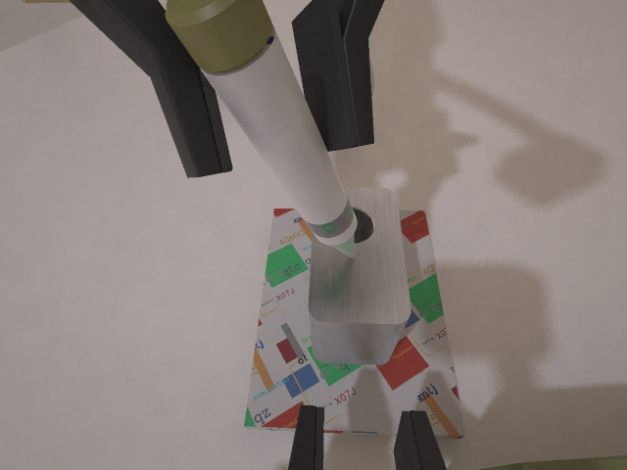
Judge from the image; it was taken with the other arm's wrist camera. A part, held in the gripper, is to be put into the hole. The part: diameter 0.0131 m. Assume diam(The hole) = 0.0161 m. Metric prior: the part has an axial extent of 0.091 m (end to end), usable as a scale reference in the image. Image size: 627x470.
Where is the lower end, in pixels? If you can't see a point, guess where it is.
(352, 256)

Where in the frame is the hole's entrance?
(351, 224)

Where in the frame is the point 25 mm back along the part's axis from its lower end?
(333, 222)

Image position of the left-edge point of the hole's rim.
(330, 222)

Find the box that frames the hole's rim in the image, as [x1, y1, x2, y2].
[330, 208, 373, 242]

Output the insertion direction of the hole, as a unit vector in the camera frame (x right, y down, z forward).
[0.03, 0.58, 0.81]

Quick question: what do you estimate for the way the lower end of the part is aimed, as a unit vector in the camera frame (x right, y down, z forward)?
[0.31, 0.44, 0.84]

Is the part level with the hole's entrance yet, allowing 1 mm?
Yes

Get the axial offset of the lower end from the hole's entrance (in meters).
0.0006

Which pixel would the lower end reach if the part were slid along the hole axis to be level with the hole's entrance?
(352, 257)

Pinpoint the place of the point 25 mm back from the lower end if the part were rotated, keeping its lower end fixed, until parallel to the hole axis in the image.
(357, 210)

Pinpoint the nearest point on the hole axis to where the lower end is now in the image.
(351, 223)

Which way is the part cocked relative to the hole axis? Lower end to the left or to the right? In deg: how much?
15° right

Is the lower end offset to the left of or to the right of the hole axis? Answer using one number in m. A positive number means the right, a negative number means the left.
0.0014

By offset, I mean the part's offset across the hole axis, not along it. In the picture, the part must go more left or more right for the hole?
More left

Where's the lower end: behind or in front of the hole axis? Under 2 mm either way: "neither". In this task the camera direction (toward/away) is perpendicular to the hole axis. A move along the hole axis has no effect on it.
In front

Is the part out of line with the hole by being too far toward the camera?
Yes

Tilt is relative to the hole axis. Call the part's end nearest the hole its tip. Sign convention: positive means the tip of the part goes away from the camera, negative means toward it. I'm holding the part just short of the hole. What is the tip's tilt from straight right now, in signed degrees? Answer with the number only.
10

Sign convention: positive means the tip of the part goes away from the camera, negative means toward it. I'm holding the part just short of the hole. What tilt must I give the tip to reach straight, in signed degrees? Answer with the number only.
-10
